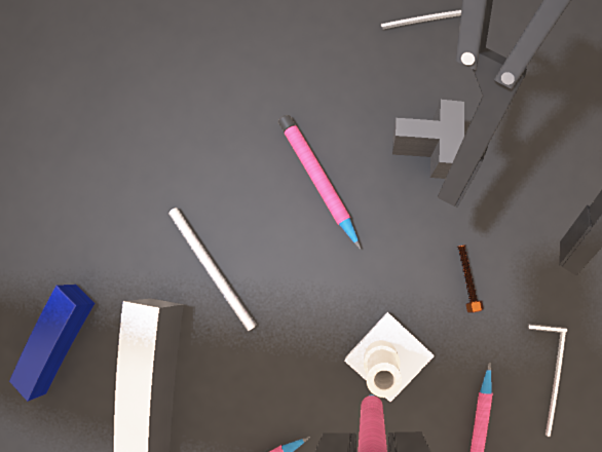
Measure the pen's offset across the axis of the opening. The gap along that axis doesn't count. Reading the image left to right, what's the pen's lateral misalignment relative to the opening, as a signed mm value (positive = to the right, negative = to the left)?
-5.8 mm
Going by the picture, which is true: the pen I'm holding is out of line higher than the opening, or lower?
lower
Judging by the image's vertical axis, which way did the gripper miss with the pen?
Down
